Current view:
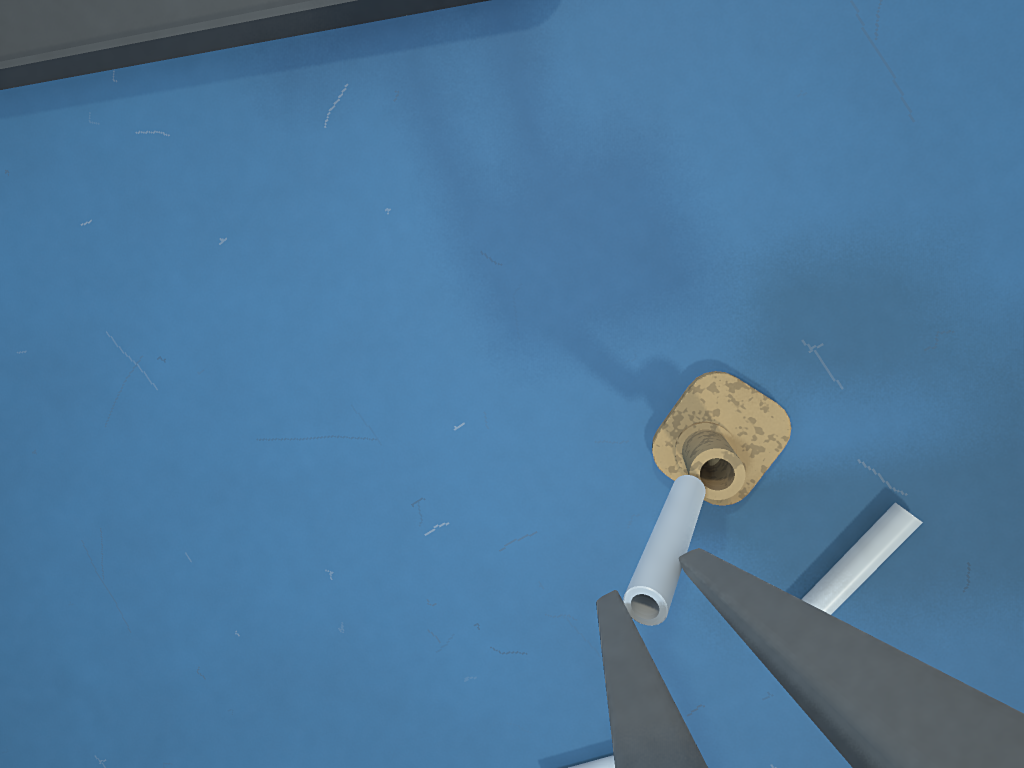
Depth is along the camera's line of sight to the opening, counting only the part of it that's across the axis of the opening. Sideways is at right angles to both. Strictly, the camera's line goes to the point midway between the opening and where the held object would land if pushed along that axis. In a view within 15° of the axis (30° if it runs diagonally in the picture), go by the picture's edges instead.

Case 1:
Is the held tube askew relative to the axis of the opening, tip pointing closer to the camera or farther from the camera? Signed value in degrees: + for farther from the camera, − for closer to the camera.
-2.7
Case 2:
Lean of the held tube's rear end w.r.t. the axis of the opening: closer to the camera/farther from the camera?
farther
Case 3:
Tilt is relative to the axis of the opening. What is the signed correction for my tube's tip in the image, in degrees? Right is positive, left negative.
-15.9°
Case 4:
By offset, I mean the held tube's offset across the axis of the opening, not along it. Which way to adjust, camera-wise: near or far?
Near.
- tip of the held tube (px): [688, 489]
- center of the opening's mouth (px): [717, 474]
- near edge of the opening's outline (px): [711, 459]
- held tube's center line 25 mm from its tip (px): [671, 535]
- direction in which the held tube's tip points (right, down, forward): [0.43, -0.26, 0.87]
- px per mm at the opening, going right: 3.9
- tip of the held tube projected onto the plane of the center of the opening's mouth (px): [688, 486]
